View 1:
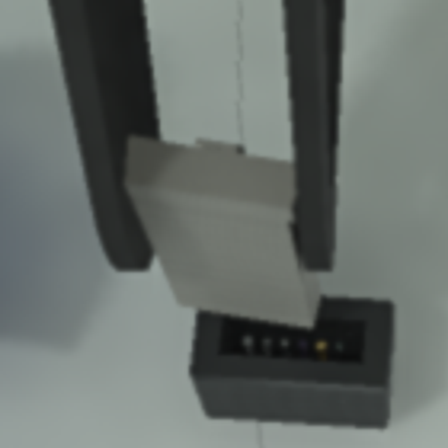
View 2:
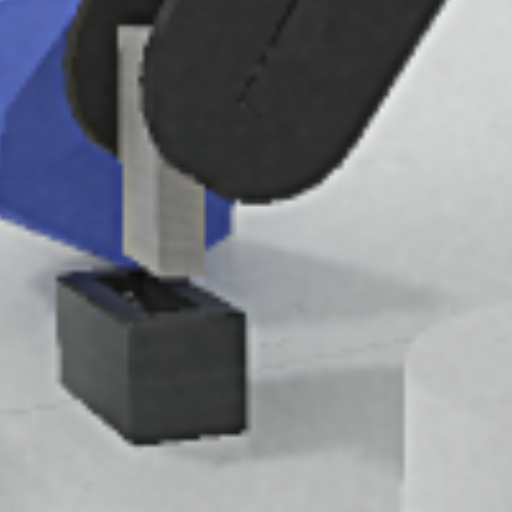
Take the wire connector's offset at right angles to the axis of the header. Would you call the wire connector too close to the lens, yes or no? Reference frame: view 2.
No
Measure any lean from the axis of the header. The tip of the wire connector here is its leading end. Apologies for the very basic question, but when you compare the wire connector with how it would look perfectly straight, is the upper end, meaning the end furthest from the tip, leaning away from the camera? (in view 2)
Yes
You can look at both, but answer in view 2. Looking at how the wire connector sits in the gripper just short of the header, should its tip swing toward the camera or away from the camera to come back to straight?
Its tip should swing 4° away from the camera.
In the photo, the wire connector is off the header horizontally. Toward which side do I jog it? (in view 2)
The left side
